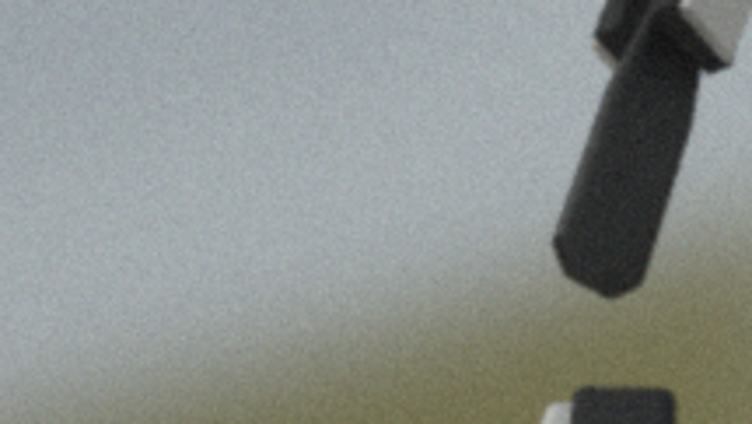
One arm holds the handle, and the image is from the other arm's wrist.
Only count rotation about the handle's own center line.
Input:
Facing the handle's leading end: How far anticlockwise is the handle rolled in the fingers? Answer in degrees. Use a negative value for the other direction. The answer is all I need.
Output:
22
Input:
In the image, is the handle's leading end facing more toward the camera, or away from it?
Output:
Toward
